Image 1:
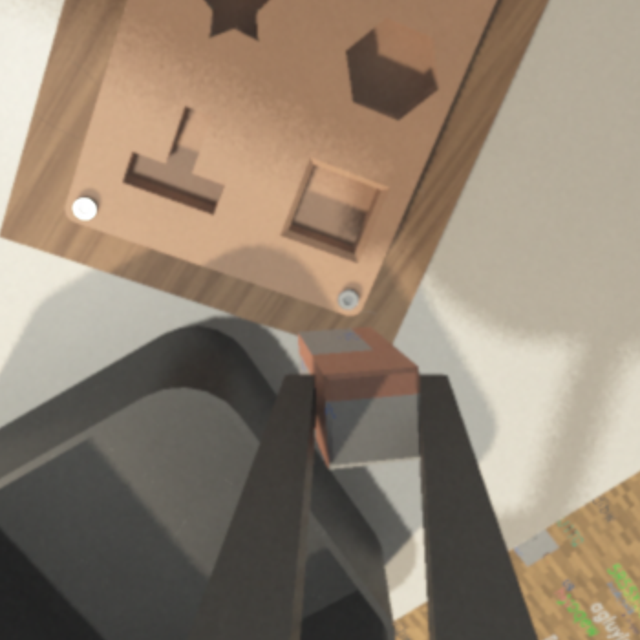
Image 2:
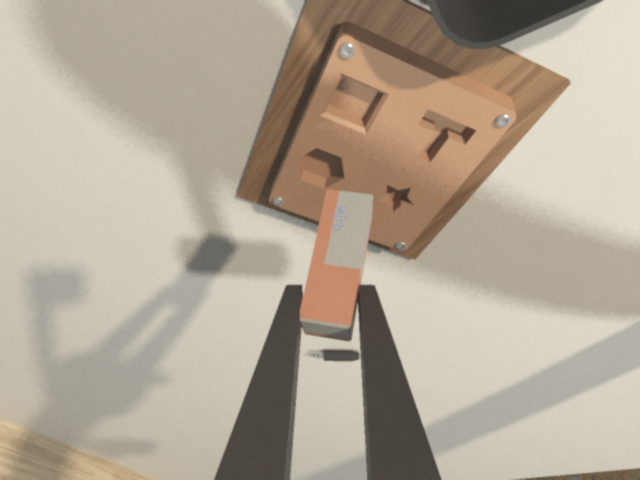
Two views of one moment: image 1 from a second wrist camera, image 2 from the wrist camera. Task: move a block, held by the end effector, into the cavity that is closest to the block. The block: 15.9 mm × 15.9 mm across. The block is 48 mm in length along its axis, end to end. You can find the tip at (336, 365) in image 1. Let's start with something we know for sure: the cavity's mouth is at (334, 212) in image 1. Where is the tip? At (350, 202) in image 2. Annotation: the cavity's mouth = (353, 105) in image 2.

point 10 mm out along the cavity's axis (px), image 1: (336, 222)
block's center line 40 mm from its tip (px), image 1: (367, 408)
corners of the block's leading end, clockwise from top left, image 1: (301, 335), (367, 330), (370, 394), (305, 400)
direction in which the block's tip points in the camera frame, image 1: [-0.18, -0.11, 0.98]
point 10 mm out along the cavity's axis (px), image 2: (352, 116)
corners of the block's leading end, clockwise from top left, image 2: (329, 188), (371, 194), (370, 215), (331, 210)
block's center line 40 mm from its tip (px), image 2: (330, 308)
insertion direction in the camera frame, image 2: [0.10, -0.74, 0.66]
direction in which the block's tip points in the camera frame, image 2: [0.18, -0.88, 0.44]
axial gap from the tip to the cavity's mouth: 80 mm
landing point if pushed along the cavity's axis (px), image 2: (363, 85)
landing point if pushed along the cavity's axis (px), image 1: (321, 247)
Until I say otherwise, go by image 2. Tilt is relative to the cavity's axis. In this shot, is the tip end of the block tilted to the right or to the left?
It's tilted to the right.
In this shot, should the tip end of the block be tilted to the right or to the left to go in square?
It should be tilted to the left.
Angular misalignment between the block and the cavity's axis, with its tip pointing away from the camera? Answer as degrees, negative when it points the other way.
-16
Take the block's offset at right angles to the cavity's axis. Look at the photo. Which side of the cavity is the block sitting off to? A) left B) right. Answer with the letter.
B
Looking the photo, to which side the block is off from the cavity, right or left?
Right
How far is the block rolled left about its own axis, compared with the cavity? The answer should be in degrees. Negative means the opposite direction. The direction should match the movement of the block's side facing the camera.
23
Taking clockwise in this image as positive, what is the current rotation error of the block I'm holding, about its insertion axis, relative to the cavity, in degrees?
-23°
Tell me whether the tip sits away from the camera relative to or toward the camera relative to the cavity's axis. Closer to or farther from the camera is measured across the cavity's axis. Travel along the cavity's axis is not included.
toward
